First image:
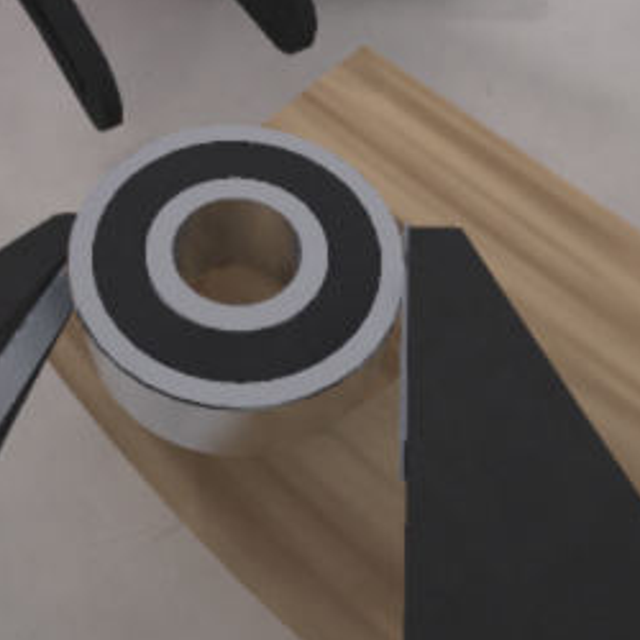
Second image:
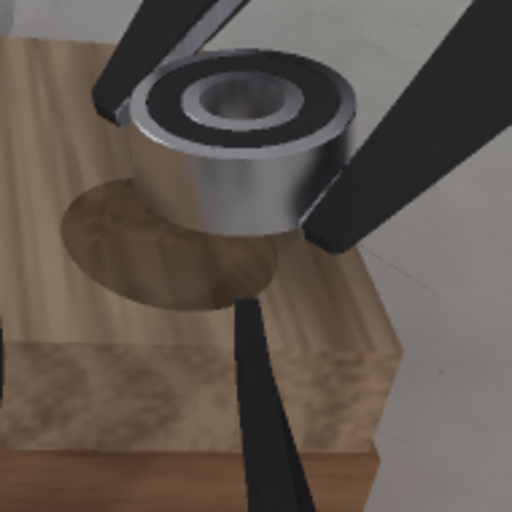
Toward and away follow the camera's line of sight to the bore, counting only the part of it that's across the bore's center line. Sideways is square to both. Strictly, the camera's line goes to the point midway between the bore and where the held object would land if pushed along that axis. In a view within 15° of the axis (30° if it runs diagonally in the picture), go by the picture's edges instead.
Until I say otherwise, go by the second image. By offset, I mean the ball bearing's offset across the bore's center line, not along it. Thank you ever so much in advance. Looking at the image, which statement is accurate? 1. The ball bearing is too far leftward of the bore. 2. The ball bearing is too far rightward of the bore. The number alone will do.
2

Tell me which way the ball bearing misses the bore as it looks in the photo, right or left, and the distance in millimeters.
Right, 9.9 millimeters

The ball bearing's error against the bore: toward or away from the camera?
Away

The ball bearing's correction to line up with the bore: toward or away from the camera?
Toward

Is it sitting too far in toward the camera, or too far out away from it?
Too far out away from it

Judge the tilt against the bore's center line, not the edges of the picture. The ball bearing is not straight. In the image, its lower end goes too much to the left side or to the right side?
right
